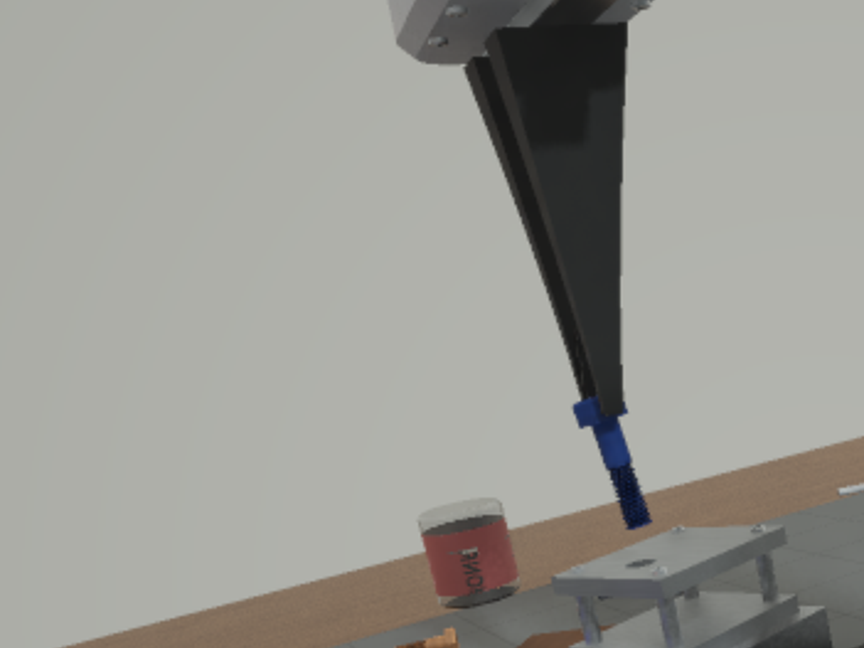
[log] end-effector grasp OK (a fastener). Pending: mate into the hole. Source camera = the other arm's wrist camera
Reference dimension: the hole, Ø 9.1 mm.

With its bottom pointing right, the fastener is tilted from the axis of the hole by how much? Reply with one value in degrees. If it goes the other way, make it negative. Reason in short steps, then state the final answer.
Bottom at [639, 525]
30 mm back along its center line: [605, 423]
If it were straight, that would be at [617, 420]
The difference has a component of 12.7 px left
At about 3.67 px/mm, that's 12.7 / 3.67 = 3.5 mm
Its top leans asin(3.5 / 30) = 7° that way, so its bottom points right
Final answer: 7
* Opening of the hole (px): [640, 563]
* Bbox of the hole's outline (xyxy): [624, 559, 656, 568]
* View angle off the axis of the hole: 78°
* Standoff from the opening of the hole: 10.3 mm
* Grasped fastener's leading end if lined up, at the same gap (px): [633, 528]
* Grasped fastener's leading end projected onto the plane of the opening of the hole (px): [647, 560]
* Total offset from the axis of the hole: 2.6 mm
